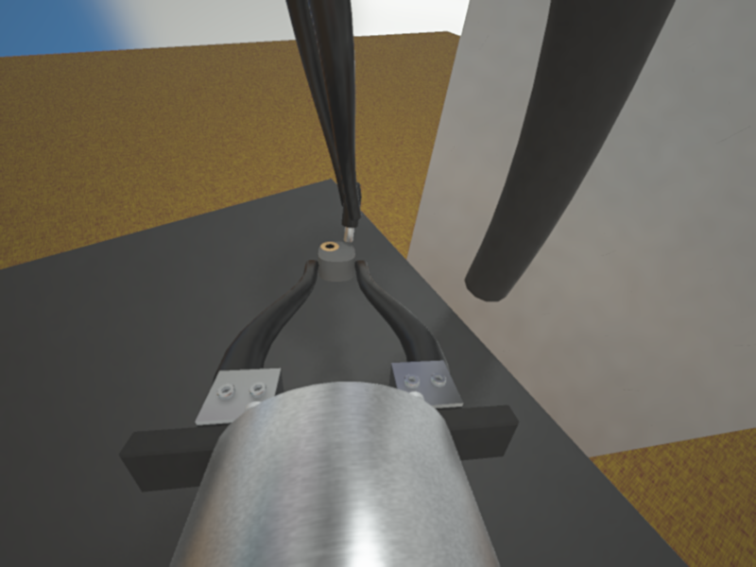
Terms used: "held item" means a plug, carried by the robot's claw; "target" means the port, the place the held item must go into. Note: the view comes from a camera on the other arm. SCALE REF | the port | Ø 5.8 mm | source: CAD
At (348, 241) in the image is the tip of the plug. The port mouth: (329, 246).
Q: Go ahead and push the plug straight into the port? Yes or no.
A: No. Swing the plug's tail end 4 degrees left, pivoting on its leading end. Move the plug 10.8 mm left and 3.5 mm closer to the camera. Then push it straight in.
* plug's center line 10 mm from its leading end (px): (349, 226)
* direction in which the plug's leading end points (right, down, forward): [-0.15, 0.80, 0.58]
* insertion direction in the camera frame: [-0.08, 0.80, 0.60]
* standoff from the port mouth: 1.7 mm
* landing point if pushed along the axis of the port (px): (348, 243)
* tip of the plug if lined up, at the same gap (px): (329, 243)
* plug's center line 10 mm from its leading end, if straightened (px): (348, 226)
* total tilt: 5 degrees
